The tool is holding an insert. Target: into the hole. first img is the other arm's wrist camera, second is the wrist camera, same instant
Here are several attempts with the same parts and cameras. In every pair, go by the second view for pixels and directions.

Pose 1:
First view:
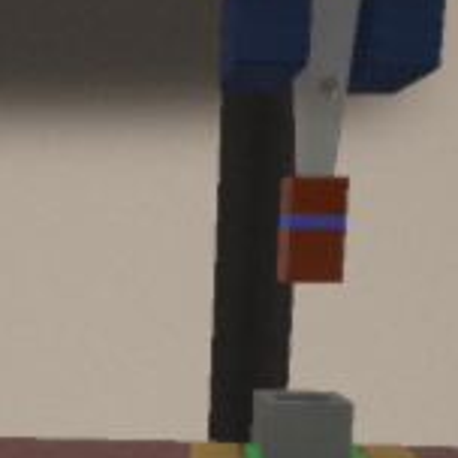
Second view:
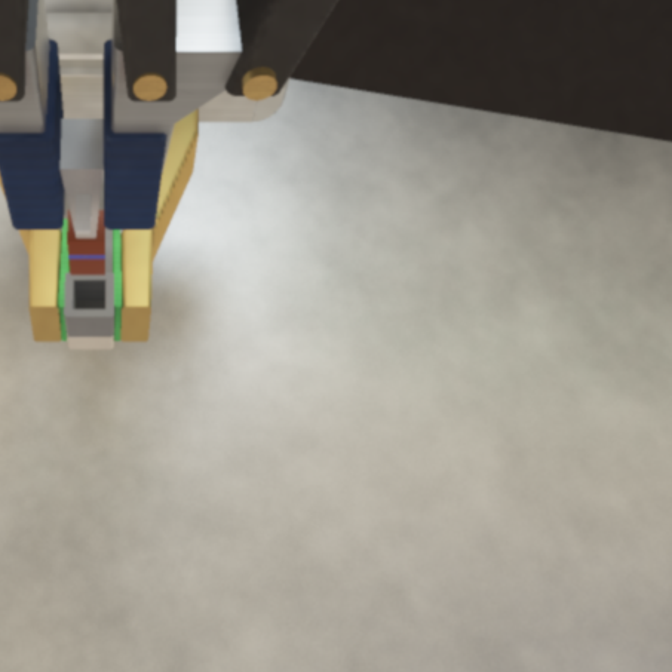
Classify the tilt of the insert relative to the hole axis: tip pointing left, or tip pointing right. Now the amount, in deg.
0°
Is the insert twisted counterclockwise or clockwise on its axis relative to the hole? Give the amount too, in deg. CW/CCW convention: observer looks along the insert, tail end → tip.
0°
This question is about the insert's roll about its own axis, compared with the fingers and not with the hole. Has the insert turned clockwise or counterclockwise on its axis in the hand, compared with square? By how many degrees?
0°
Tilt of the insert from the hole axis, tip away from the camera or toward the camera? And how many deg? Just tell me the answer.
0°
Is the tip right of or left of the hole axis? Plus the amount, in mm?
0.0 mm
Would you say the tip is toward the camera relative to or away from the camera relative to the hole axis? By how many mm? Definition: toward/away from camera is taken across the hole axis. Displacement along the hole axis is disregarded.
0.0 mm
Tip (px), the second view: (87, 260)
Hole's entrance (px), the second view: (89, 294)
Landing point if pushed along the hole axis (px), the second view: (89, 294)

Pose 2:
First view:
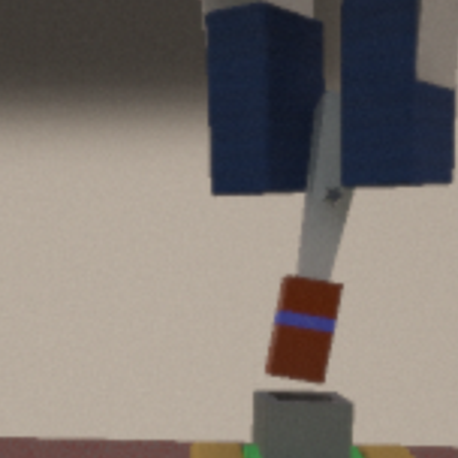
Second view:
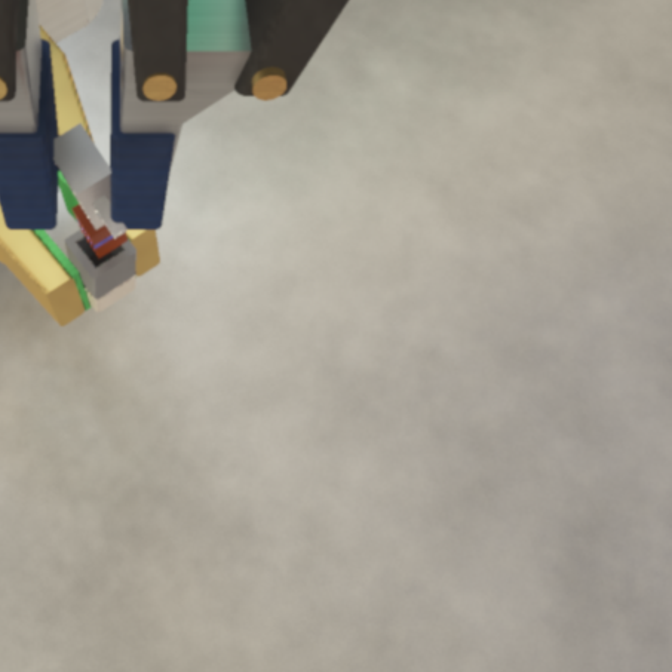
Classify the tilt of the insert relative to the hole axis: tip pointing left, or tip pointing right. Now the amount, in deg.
Right, 5°
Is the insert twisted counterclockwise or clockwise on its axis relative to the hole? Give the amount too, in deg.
Clockwise, 4°
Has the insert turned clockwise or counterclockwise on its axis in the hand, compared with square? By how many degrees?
Counterclockwise, 31°
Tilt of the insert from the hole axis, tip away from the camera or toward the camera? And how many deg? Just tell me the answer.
Away, 8°
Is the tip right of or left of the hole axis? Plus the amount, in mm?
Right, 1.3 mm
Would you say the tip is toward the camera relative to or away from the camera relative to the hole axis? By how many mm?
Away, 1.0 mm
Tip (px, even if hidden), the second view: (104, 236)
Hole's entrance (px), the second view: (100, 245)
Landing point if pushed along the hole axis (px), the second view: (105, 241)

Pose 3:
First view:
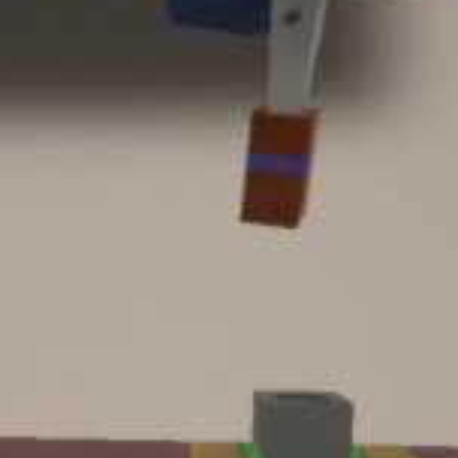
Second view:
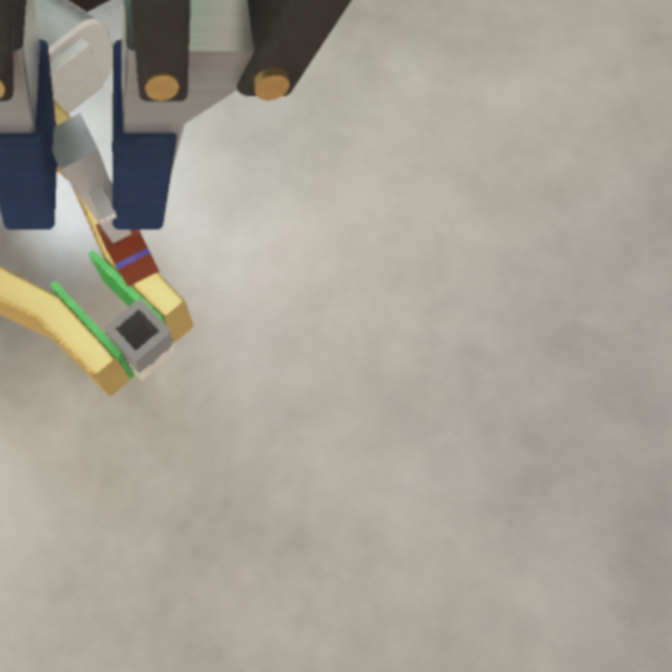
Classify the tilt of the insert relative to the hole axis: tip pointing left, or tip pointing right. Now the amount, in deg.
Right, 9°
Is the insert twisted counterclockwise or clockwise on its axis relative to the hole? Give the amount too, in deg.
Clockwise, 17°
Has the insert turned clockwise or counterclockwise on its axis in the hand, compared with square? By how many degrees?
Counterclockwise, 19°
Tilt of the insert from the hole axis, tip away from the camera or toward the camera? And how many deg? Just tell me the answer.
Toward, 15°
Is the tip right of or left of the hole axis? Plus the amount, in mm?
Right, 4.3 mm
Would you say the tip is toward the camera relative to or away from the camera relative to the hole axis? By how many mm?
Away, 6.1 mm
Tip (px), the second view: (138, 267)
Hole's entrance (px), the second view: (137, 329)
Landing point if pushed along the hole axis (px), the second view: (147, 305)

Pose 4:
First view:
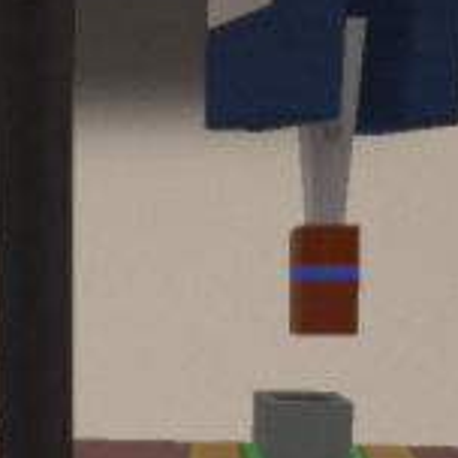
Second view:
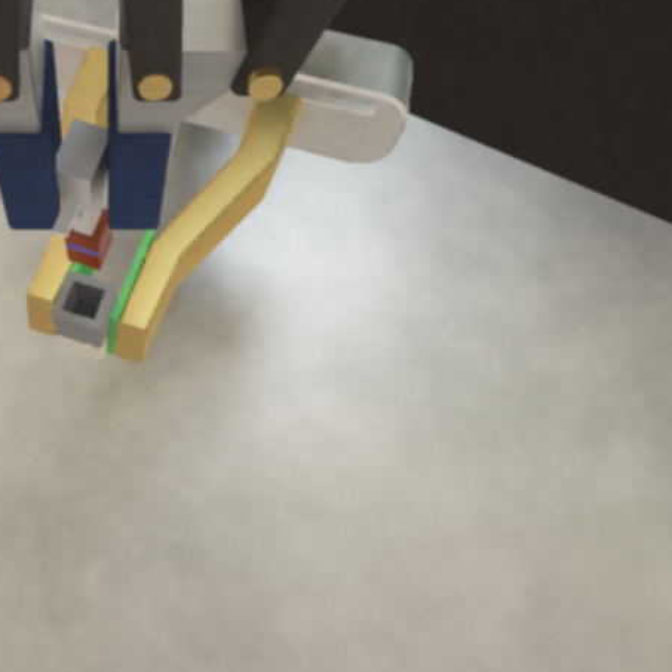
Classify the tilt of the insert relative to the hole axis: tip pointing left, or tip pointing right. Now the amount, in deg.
0°
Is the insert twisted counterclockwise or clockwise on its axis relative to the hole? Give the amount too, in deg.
Clockwise, 1°
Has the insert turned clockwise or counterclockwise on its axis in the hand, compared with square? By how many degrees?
Clockwise, 20°
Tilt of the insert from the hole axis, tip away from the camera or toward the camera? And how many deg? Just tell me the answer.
Away, 3°
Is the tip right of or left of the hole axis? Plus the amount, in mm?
Right, 3.0 mm
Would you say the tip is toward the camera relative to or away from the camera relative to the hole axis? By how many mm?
Away, 7.8 mm
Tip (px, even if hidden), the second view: (90, 251)
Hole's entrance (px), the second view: (83, 299)
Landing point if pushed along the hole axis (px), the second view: (92, 271)
